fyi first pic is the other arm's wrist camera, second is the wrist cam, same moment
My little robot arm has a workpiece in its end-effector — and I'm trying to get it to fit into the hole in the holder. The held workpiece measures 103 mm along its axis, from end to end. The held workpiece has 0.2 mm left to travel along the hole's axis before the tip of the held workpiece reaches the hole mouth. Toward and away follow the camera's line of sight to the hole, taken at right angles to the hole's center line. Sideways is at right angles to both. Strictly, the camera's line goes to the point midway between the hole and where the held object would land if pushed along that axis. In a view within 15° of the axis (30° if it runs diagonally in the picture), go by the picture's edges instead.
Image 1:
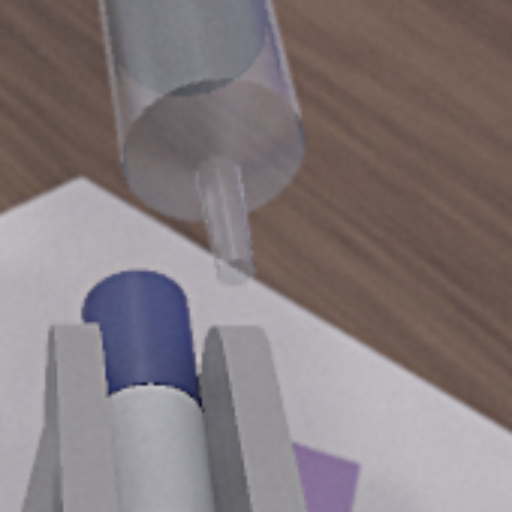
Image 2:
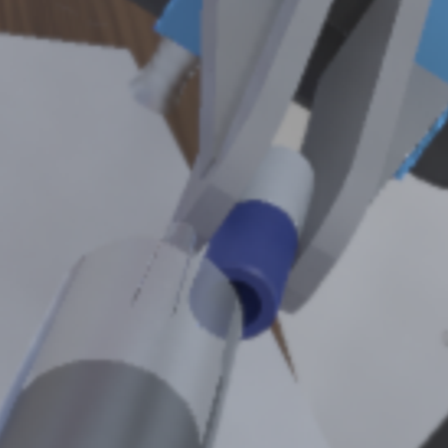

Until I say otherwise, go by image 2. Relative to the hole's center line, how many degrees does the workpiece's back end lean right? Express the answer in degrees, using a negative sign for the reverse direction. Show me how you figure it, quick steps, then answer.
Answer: Tip at [179, 235]
30 mm back along its center line: [114, 411]
If it were straight, that would be at [98, 415]
The difference has a component of 13.6 px right
At about 12.52 px/mm, that's 13.6 / 12.52 = 1.1 mm
Its back end leans asin(1.1 / 30) = 2° that way, so its tip points left
Answer: 2
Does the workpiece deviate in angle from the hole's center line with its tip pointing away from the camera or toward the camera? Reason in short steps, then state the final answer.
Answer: Tip at [179, 235]
30 mm back along its center line: [114, 411]
If it were straight, that would be at [98, 415]
The difference has a component of 8.5 px toward the camera
At about 10.37 px/mm, that's 8.5 / 10.37 = 0.8 mm
Its back end leans asin(0.8 / 30) = 2° that way, so its tip points away from the camera
Answer: away
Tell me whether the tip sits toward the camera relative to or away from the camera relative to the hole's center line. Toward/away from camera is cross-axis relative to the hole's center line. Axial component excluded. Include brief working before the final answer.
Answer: Image 2: tip at [179, 235], hole at [232, 304]
Image 1: tip at [236, 273], hole at [134, 306]
Let g be the gap along the axis, d the offset away from image 2's camera, and s the offset to the right in image 2
s ≈ -7.5 mm
In image 2 it looks -4.7 mm out along the axis: 0.54 g + 0.84 d + 0.04 s = -4.7
In image 1 it looks 2.0 mm out along the axis: 0.68 g - 0.69 d + 0.26 s = 2.0
Solving: g = 0.3 mm, d = -5.4 mm
Answer: toward
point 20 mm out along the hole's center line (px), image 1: [120, 164]
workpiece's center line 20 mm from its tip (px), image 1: [207, 125]
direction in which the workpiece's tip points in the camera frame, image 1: [0.04, 0.72, -0.69]
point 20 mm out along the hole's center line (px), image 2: [191, 422]
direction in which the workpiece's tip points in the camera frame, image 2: [-0.03, -0.32, 0.95]
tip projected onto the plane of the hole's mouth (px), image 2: [180, 234]
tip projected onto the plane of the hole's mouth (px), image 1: [236, 274]
